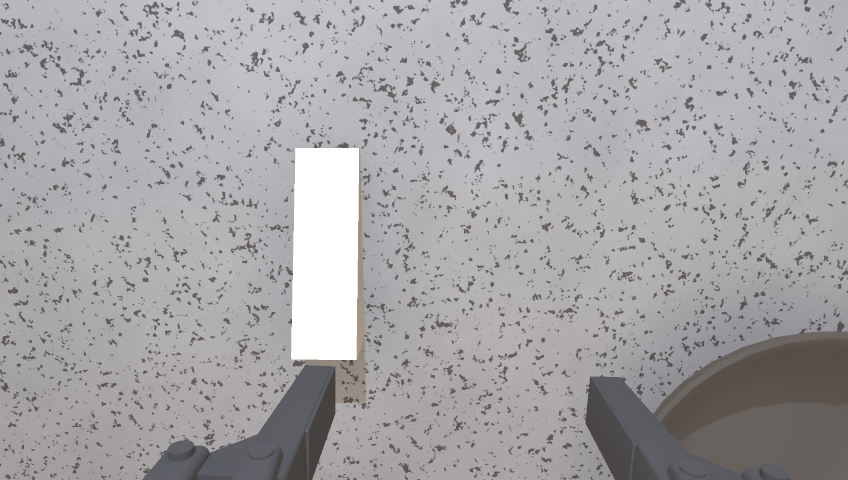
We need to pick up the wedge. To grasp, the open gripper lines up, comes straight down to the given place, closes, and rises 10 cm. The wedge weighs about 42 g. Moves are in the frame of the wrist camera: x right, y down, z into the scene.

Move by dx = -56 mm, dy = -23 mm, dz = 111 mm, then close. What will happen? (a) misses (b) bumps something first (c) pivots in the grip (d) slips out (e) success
e

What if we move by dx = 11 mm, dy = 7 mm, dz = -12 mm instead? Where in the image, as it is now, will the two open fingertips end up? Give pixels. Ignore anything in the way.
(370, 431) and (646, 442)
